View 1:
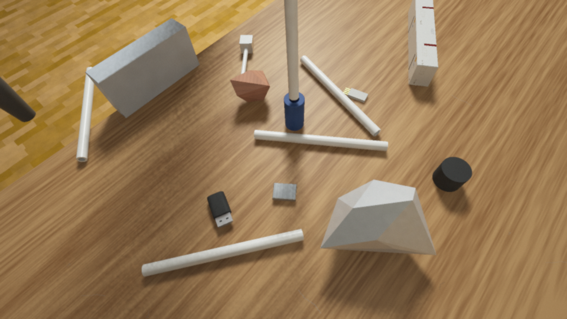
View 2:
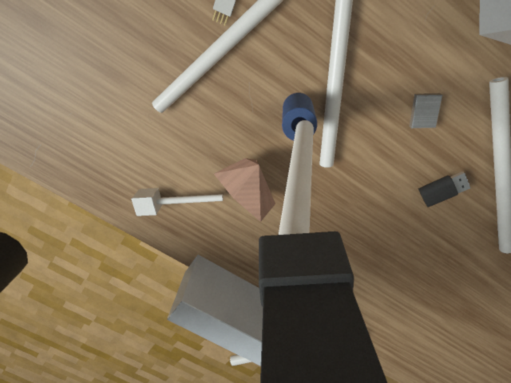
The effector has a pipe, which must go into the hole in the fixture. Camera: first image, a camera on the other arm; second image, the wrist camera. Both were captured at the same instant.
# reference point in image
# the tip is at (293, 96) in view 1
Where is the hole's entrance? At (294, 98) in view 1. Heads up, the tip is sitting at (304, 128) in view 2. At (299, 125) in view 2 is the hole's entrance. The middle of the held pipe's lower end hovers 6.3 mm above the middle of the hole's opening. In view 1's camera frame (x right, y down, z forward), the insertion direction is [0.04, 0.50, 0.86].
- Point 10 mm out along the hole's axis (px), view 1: (294, 91)
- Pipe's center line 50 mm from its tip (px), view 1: (292, 51)
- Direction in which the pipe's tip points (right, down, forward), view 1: [0.05, 0.57, 0.82]
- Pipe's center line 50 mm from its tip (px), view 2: (300, 165)
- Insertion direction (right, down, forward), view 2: [0.08, -0.47, 0.88]
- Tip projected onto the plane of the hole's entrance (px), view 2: (304, 125)
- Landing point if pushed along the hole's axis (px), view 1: (293, 101)
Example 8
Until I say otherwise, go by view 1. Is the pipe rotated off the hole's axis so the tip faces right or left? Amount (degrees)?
Right, 1°
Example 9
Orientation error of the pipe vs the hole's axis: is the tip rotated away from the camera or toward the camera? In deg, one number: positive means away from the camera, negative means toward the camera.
-5
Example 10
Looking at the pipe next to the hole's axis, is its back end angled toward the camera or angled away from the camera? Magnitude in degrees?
Away, 5°
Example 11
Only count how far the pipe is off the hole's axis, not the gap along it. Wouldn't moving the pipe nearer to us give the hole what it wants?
No
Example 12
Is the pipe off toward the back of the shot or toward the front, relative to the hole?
Toward the front
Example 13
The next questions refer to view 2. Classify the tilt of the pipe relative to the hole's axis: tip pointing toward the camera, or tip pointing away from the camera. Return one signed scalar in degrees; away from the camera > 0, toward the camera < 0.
-1
